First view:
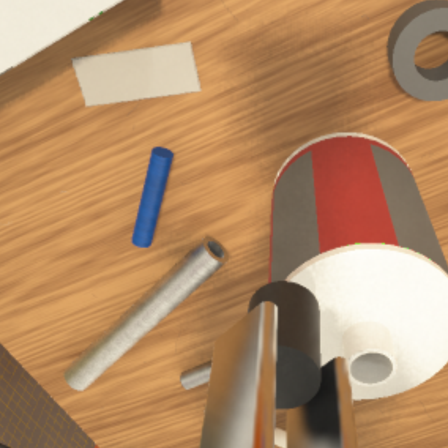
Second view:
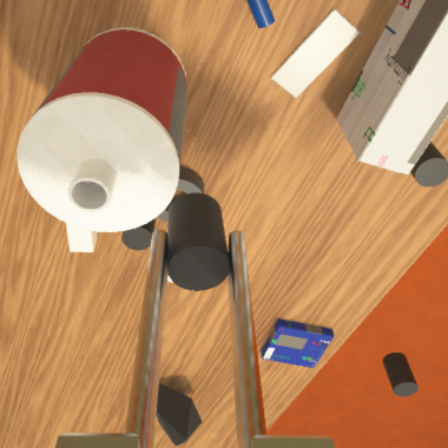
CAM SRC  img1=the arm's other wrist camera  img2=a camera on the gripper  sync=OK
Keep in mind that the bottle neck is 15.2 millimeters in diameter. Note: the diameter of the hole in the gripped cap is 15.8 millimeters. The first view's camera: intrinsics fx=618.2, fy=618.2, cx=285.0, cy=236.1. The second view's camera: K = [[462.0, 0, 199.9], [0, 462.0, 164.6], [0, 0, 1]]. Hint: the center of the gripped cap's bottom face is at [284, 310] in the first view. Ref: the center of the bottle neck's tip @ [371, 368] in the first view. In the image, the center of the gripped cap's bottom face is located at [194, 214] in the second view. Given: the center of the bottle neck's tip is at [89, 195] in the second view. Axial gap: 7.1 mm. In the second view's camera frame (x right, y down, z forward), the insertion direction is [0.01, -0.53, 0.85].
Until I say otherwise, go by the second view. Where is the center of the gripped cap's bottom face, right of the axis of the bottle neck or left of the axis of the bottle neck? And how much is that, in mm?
right, 36.9 mm
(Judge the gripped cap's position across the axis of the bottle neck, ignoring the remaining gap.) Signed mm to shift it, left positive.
36.9 mm
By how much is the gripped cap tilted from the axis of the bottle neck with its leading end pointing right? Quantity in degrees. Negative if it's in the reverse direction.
-4
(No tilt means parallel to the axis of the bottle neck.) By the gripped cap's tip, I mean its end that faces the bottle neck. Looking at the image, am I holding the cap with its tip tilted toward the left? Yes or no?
Yes
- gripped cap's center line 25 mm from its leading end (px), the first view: [279, 376]
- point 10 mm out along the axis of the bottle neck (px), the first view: [375, 394]
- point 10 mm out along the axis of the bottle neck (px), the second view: [82, 213]
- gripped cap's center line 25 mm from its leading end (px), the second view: [198, 267]
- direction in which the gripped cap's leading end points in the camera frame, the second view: [-0.06, -0.54, 0.84]
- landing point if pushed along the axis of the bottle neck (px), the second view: [195, 201]
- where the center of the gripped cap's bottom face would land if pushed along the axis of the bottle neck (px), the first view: [284, 293]
